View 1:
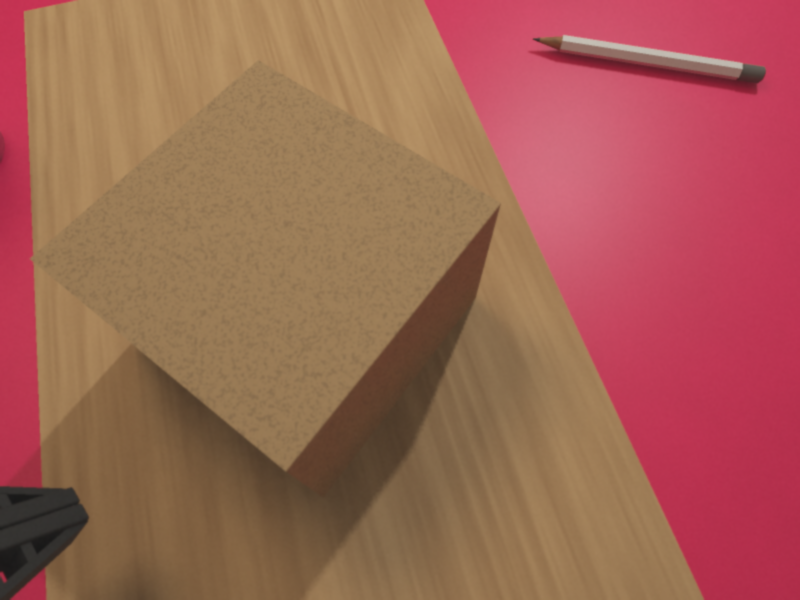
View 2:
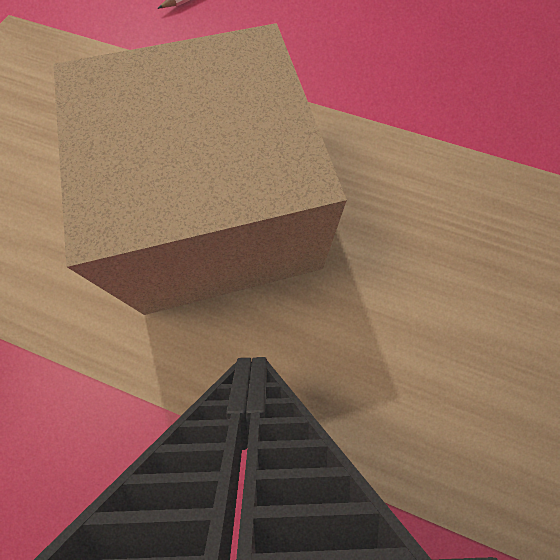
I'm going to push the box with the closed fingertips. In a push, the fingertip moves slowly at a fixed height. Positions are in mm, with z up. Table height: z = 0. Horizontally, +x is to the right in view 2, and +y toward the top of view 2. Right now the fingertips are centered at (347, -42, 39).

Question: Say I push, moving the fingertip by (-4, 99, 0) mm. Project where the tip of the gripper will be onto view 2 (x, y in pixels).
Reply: (250, 167)

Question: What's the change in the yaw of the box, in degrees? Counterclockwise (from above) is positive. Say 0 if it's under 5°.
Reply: 24
